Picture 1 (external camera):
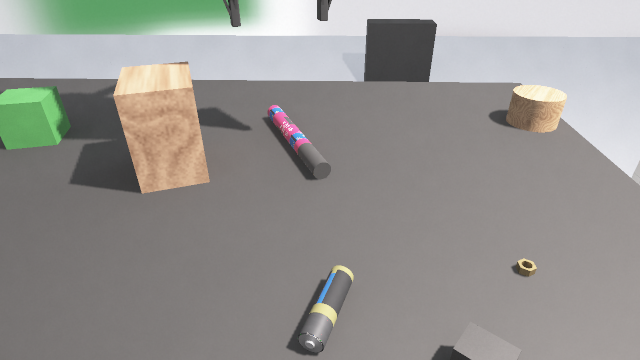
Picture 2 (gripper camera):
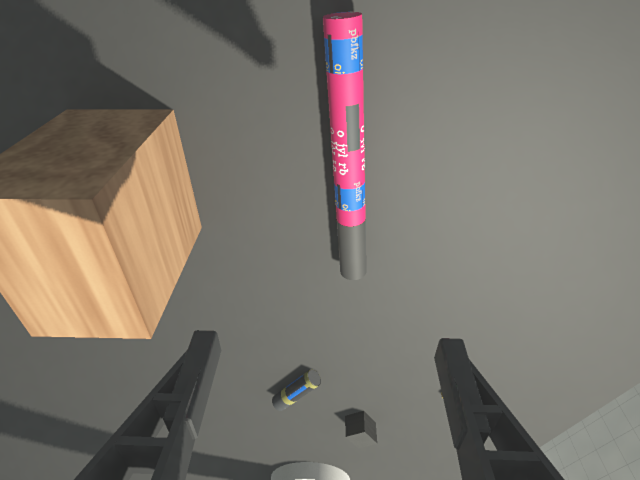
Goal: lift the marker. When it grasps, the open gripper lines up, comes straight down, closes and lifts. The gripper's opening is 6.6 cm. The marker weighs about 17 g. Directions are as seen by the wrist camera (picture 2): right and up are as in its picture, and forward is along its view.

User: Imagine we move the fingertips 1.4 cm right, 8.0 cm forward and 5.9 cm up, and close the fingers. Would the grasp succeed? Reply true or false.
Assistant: false

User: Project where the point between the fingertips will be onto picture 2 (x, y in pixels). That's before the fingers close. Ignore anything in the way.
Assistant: [351, 185]

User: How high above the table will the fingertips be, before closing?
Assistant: 1.6 cm
